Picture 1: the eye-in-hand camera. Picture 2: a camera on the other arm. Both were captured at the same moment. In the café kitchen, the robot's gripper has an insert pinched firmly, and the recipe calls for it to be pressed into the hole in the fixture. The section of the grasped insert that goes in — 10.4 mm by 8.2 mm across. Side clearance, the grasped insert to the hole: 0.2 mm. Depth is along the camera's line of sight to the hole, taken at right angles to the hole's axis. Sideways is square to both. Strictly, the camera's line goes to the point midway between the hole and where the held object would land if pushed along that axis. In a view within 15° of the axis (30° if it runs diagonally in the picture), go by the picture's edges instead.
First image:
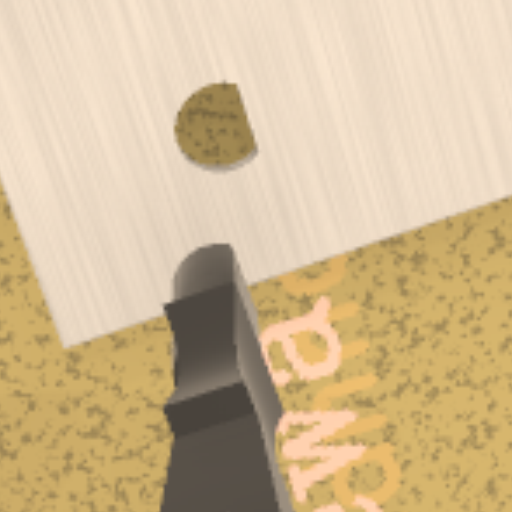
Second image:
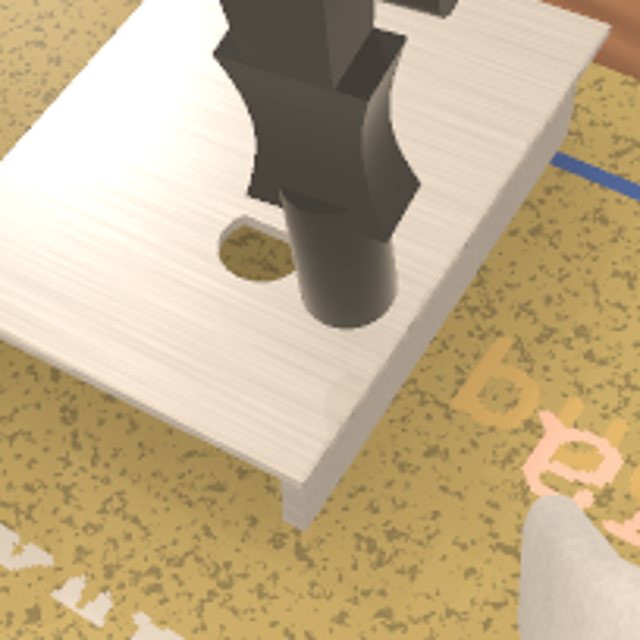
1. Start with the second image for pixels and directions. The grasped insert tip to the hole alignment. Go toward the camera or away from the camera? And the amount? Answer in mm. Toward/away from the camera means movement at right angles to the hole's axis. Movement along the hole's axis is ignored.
Away, 12.7 mm
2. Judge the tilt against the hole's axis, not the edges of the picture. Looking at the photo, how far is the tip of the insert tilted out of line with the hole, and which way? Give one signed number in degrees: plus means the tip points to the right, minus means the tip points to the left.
6°
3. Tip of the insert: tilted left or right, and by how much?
Right by 6°
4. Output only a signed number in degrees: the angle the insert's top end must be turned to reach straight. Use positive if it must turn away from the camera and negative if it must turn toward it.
4
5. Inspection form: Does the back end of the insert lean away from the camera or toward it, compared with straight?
The back end leans 4° toward the camera.
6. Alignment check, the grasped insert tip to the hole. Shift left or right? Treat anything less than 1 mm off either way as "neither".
Left
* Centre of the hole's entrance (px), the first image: (222, 127)
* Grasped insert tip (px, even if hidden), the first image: (219, 285)
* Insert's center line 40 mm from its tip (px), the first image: (232, 474)
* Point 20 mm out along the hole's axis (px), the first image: (252, 195)
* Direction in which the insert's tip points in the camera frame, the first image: [0.00, -0.30, 0.96]
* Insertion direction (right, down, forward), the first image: [-0.12, -0.31, 0.94]
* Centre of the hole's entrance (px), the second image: (263, 246)
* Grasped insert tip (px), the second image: (349, 290)
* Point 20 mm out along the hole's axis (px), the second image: (256, 126)
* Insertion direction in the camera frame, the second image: [0.11, 0.59, 0.80]
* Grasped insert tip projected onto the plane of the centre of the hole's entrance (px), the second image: (348, 331)
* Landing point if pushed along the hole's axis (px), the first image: (209, 257)
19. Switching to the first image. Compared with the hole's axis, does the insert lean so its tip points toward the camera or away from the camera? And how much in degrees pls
Away, 3°
